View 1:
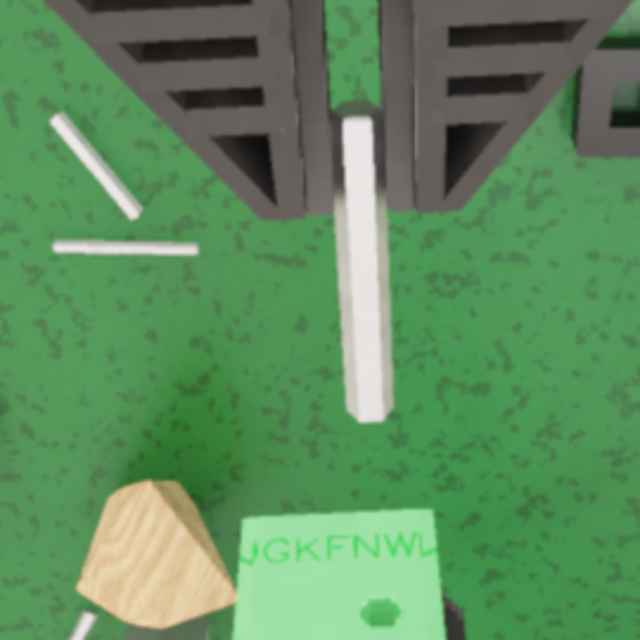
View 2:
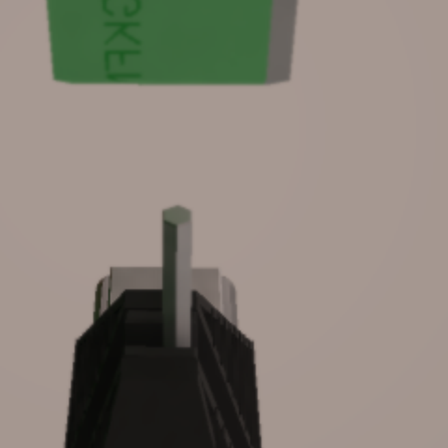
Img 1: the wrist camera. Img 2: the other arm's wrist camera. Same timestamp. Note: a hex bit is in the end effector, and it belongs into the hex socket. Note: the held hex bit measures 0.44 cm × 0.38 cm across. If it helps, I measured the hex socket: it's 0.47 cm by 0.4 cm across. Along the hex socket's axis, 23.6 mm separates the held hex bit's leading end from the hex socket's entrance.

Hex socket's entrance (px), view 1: (380,611)
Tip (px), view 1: (370,410)
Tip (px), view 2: (177,214)
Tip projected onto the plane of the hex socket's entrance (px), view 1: (380,584)
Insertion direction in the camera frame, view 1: [0.05, 0.79, 0.62]
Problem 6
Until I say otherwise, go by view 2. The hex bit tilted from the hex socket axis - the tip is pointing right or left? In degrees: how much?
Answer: 0 deg
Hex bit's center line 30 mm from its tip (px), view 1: (356,117)
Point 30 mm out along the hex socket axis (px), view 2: (206,250)
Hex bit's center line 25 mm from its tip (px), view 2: (176,343)
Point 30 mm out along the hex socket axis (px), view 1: (367,381)
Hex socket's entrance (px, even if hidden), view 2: (213,60)
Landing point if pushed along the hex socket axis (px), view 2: (178,60)
